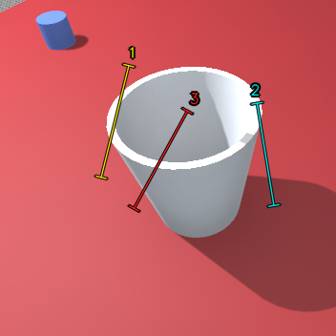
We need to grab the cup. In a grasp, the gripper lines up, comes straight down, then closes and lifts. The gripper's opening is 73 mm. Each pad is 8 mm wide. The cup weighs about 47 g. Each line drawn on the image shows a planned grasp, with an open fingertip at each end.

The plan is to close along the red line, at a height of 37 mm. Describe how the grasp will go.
It's held firmly, and lifts cleanly.
